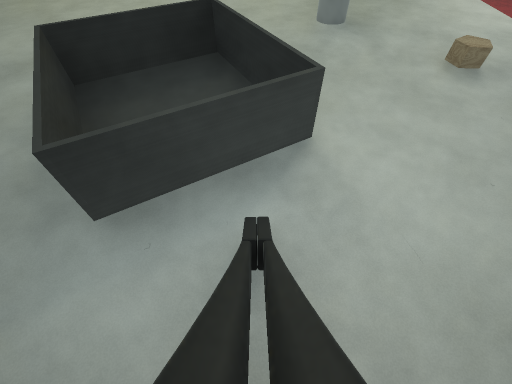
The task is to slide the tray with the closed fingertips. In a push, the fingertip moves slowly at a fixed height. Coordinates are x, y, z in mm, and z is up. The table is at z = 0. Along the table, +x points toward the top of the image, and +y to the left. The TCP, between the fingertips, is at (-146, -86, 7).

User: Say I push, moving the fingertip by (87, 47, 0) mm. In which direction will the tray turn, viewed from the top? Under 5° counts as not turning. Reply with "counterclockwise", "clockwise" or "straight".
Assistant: straight

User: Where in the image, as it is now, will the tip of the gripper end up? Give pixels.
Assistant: (196, 133)

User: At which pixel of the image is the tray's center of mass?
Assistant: (172, 90)

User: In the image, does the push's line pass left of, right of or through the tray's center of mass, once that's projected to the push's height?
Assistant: Through it

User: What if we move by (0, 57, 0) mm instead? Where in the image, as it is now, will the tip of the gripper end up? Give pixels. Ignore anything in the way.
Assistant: (156, 230)

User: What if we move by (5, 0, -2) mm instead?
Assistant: (256, 223)
